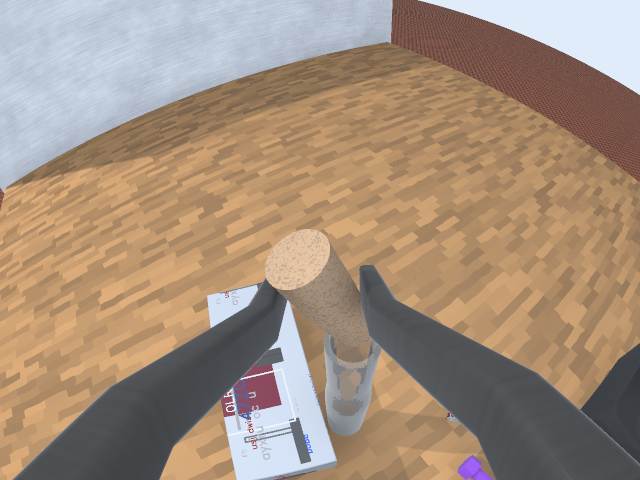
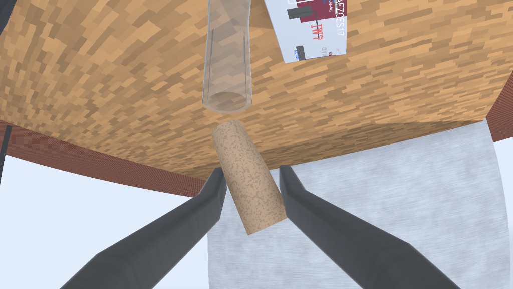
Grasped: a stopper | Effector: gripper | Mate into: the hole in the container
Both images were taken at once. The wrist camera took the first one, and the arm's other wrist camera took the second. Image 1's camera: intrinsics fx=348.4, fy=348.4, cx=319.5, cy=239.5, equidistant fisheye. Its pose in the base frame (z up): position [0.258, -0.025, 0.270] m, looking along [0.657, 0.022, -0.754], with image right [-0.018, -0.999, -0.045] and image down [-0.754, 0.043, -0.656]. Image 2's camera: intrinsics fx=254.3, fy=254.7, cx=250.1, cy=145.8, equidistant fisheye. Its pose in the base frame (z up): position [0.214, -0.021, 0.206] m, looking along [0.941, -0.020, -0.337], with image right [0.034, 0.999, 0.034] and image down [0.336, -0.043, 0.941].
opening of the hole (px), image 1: (353, 341)
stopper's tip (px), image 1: (355, 328)
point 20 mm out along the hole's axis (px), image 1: (355, 316)
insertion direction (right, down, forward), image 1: [0.04, 0.66, 0.75]
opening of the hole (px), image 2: (227, 102)
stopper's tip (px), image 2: (226, 129)
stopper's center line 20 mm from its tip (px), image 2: (245, 171)
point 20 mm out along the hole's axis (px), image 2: (227, 144)
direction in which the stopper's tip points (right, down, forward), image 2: [-0.40, -0.86, 0.32]
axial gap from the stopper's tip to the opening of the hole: 13.7 mm
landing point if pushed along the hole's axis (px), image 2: (226, 100)
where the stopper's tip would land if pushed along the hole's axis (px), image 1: (353, 344)

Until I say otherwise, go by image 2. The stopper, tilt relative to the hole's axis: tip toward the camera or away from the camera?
away

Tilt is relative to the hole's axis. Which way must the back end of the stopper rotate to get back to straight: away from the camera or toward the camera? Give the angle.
Away from the camera, 3°

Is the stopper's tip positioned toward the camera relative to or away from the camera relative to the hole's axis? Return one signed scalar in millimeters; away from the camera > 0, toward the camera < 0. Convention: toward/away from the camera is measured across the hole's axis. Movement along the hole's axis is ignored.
-1.4

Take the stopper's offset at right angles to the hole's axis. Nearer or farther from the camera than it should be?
nearer

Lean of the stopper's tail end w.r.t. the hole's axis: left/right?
right

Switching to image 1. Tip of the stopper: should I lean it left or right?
Left.

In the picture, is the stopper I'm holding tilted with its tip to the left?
No

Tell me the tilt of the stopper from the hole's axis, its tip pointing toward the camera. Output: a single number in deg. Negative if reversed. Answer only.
-3

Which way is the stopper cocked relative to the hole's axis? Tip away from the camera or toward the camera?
away

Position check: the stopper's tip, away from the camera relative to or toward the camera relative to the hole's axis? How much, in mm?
toward, 1.4 mm
